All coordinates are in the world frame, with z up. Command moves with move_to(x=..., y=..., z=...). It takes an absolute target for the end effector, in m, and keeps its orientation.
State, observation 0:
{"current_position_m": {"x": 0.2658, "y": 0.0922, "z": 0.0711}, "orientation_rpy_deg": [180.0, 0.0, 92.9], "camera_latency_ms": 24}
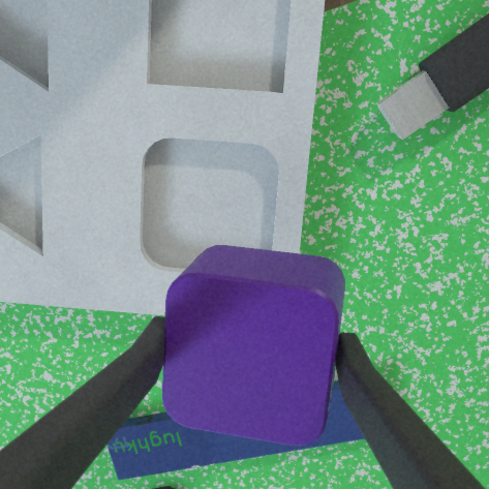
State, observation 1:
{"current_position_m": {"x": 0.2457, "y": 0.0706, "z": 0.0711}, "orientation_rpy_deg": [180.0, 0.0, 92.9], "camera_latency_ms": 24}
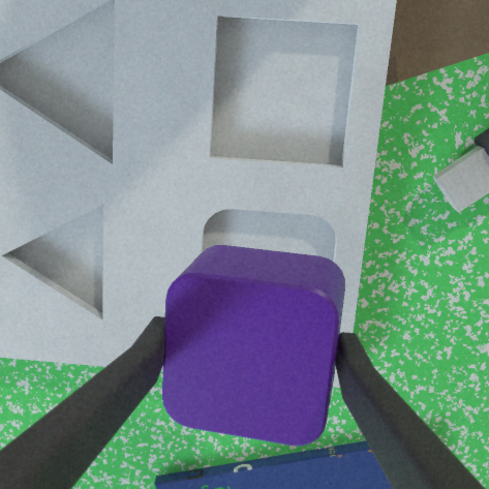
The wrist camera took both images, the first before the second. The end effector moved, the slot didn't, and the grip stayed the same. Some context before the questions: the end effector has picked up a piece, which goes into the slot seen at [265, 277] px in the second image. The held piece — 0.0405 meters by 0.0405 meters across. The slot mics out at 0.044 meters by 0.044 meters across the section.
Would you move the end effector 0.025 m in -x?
move_to(x=0.2207, y=0.0706, z=0.0711)
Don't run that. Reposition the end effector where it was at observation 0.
move_to(x=0.2658, y=0.0922, z=0.0711)
